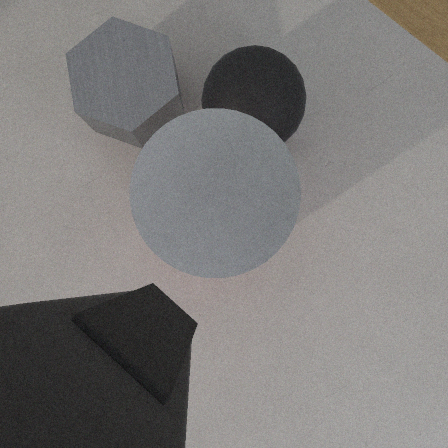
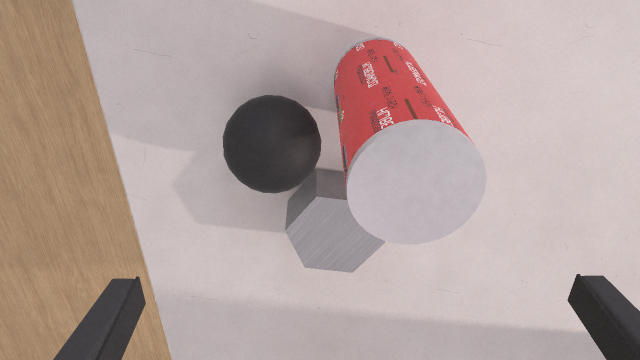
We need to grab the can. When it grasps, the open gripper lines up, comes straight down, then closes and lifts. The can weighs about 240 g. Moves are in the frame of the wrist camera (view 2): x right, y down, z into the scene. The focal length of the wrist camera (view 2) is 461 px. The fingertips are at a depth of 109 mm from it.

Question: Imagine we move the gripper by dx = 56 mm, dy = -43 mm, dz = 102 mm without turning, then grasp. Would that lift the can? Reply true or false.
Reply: false

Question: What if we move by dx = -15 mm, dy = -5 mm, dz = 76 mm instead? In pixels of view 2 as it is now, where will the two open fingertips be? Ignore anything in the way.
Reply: [178, 231] and [430, 230]

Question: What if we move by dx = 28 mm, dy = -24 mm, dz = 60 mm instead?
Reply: [282, 184] and [558, 183]

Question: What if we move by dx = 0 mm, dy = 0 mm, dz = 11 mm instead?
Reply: [159, 279] and [548, 277]

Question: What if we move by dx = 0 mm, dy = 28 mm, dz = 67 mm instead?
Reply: [210, 321] and [475, 319]

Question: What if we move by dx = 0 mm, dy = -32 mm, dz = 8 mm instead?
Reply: [155, 155] and [554, 154]

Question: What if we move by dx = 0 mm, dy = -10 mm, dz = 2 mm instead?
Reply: [145, 245] and [567, 242]
